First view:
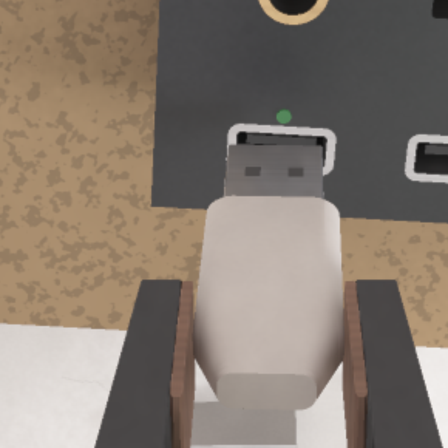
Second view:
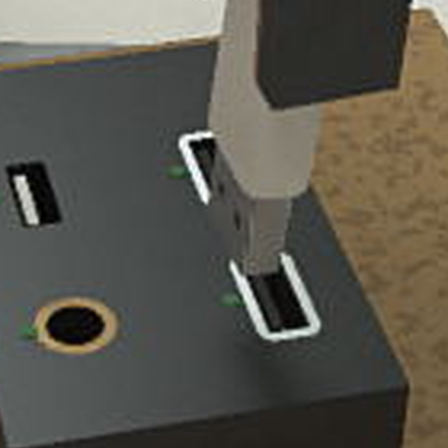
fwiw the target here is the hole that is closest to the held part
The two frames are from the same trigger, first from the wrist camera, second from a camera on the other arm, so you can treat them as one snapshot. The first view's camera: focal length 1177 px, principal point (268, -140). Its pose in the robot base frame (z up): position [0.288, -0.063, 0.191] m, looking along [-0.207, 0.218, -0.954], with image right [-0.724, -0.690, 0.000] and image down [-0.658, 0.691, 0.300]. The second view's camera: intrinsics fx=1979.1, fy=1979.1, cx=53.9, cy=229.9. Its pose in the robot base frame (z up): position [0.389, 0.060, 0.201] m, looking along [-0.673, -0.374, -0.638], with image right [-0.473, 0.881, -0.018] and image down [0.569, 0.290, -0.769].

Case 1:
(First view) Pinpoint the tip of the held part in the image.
(275, 158)
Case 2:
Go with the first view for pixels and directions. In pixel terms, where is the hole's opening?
(281, 149)
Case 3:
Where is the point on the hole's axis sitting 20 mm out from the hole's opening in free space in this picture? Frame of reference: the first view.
(282, 237)
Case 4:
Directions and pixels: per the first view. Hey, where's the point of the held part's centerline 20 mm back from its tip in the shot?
(271, 267)
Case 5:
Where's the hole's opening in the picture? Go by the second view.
(274, 295)
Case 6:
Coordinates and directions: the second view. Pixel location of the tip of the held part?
(241, 241)
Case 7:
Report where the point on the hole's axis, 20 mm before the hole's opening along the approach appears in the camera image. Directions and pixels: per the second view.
(284, 158)
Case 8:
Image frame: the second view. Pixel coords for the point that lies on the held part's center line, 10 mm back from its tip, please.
(253, 170)
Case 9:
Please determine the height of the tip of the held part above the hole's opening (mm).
10.1 mm
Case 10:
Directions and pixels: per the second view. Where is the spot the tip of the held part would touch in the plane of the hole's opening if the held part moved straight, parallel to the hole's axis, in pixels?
(238, 308)
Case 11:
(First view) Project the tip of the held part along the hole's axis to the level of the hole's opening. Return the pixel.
(274, 118)
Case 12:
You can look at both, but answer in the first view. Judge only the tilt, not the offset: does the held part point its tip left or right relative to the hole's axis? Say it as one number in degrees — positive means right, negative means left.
2
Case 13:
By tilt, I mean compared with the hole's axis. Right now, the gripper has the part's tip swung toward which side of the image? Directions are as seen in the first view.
Right
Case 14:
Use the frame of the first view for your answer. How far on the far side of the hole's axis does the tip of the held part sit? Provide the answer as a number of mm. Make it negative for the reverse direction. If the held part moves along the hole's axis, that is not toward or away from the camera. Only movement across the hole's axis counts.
-4.8
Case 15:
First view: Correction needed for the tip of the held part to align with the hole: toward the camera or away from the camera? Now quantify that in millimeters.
away, 4.8 mm
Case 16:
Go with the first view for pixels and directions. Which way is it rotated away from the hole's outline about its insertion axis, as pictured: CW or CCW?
CCW
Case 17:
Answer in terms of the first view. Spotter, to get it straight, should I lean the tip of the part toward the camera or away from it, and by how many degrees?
Away from the camera, 5°
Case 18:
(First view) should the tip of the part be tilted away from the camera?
yes
